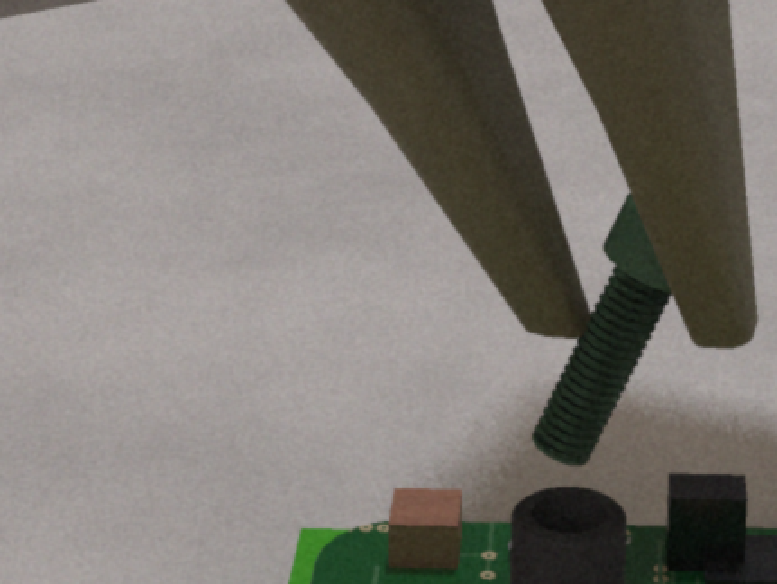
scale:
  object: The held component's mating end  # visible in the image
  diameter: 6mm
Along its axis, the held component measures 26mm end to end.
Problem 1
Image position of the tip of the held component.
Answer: [559, 449]
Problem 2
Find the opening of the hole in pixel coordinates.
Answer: [568, 513]
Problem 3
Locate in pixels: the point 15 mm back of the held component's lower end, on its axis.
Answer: [627, 312]
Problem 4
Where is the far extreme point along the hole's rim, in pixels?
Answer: [569, 494]
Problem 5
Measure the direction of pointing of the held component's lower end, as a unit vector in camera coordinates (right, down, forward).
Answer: [-0.41, 0.85, 0.33]
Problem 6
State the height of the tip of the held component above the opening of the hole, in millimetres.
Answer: 4.8 mm
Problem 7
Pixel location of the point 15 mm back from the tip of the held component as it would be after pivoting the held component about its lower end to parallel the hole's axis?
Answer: [561, 302]
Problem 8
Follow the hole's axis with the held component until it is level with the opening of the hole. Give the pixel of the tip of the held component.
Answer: [558, 494]
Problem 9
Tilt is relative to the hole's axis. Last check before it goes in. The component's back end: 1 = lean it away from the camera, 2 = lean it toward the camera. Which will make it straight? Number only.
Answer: 2
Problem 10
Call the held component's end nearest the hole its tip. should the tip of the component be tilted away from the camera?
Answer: yes
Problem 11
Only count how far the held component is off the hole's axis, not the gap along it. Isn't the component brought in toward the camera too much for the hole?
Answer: No
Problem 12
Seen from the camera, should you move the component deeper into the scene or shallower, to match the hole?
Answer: Shallower
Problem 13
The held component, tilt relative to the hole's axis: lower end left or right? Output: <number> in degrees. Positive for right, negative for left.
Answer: -23.2
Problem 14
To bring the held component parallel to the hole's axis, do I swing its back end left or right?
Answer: left
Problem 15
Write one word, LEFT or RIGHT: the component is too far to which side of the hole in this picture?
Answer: LEFT
